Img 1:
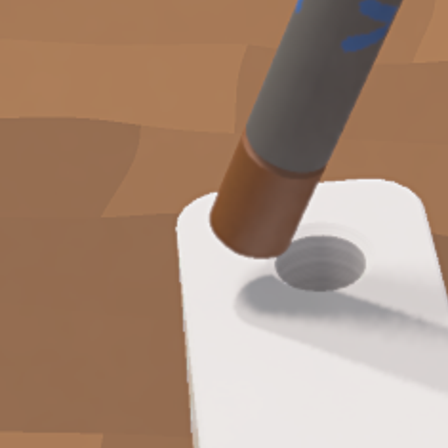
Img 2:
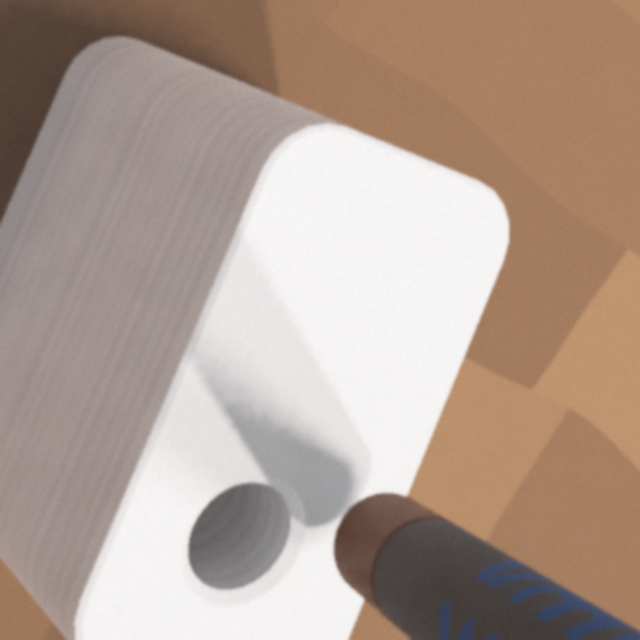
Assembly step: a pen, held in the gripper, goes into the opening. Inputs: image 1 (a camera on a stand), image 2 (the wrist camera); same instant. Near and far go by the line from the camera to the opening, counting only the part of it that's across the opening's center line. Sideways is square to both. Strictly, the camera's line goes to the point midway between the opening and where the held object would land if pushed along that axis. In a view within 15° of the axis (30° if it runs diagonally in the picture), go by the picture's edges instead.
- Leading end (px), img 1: (247, 233)
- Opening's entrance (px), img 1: (320, 256)
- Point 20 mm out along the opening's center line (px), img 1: (317, 104)
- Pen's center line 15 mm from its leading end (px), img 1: (292, 131)
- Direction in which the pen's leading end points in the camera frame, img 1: [-0.32, 0.66, 0.67]
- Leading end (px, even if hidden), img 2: (380, 542)
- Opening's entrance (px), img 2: (245, 541)
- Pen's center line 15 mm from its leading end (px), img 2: (433, 580)
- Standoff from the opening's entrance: 7 mm
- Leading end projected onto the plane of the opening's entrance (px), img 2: (338, 509)
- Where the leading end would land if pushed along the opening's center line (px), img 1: (250, 288)
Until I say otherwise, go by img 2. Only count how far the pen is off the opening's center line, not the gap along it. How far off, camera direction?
6 mm too far from the camera.
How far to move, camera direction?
6 mm toward the camera.
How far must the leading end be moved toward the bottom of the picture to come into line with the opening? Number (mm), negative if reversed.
+7
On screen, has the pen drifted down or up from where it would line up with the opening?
Up
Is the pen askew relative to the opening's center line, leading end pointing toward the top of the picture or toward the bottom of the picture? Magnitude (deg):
0°
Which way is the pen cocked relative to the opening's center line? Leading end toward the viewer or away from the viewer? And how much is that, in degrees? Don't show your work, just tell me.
21° away
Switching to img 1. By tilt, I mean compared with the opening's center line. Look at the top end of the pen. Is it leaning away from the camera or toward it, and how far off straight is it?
Toward the camera, 7 degrees
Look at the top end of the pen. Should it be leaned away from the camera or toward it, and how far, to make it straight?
Away from the camera, 7 degrees
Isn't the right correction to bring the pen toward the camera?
No
